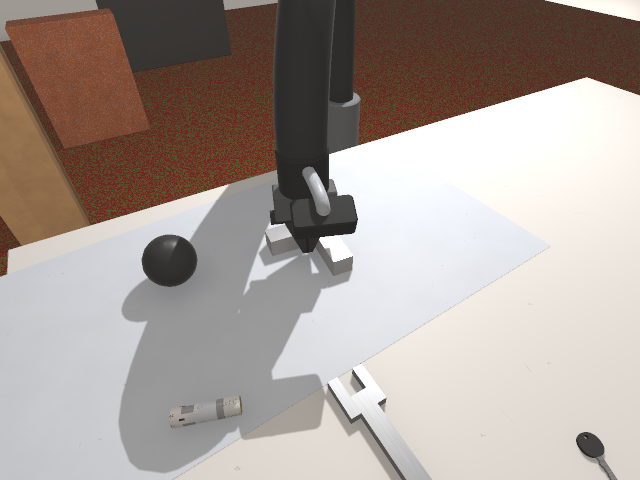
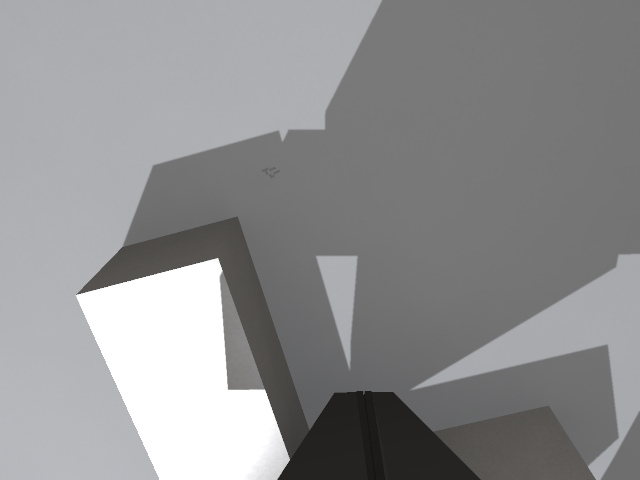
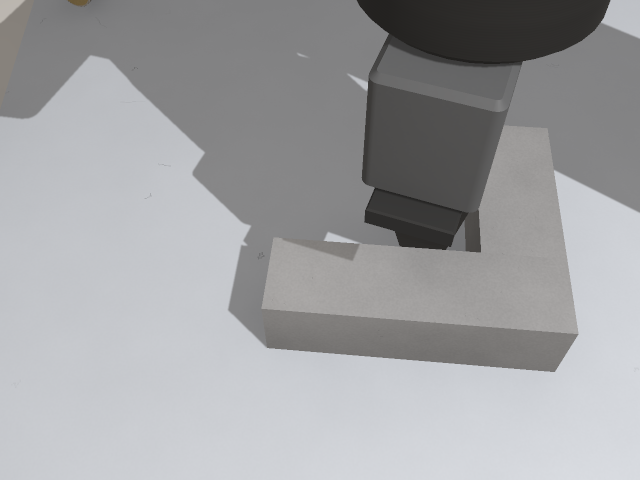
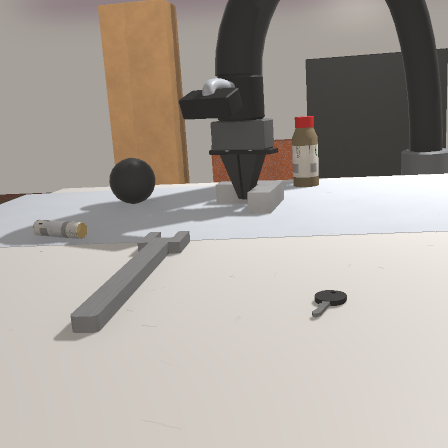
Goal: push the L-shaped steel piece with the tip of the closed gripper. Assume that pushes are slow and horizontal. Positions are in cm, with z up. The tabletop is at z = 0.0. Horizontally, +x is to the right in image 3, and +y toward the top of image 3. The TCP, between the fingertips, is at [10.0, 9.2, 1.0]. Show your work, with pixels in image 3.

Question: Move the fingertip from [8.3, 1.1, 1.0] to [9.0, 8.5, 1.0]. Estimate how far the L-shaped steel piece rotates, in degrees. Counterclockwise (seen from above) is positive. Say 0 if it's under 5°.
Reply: Center of mass: [452, 265]
Path: [392, 463] to [398, 256]
Looking along the push, its line passes 1.9 cm left of the center of mass.
Pushing on the left turns it clockwise.
Answer: -29
